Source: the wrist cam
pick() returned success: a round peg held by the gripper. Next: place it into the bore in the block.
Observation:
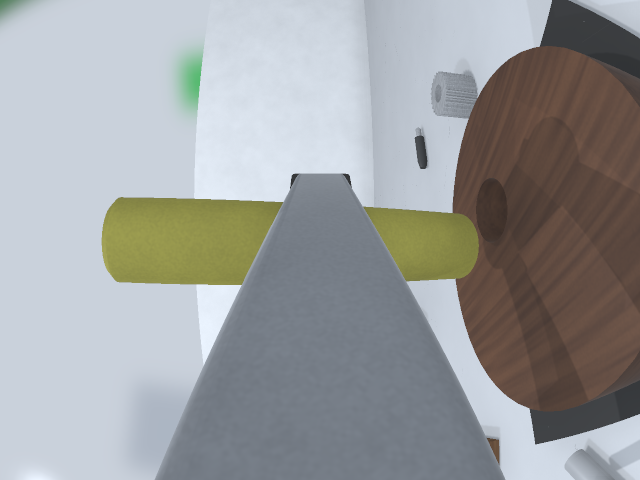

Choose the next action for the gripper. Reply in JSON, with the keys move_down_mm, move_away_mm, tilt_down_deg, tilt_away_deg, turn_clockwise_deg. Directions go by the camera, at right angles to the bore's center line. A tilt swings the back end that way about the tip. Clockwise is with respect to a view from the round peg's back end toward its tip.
{"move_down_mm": -13.1, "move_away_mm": 3.9, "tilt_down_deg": 2, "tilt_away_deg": 17, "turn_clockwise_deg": 0}
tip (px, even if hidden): (460, 246)
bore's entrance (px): (490, 210)
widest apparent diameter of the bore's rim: 65 px
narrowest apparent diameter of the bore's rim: 31 px
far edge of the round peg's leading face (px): (444, 244)
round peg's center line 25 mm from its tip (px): (401, 245)
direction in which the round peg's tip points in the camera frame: [0.96, 0.02, 0.29]
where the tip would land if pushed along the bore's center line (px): (495, 245)
